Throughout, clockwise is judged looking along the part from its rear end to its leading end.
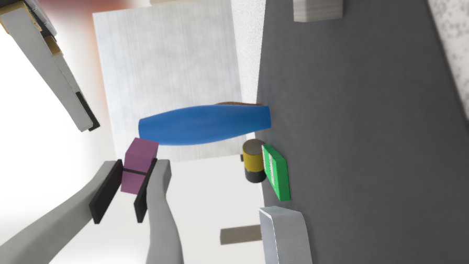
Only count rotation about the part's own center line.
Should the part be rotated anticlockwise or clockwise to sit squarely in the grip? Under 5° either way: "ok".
Anticlockwise
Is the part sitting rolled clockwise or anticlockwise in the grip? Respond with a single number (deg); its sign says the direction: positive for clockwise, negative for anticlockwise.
17
